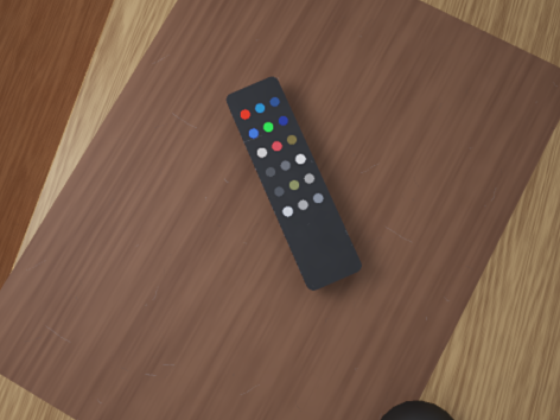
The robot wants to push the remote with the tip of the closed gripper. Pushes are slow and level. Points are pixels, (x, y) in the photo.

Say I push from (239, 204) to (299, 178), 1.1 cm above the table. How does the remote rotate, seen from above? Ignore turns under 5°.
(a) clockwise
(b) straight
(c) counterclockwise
b

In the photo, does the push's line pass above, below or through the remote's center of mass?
Through it

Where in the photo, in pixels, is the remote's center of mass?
(292, 182)
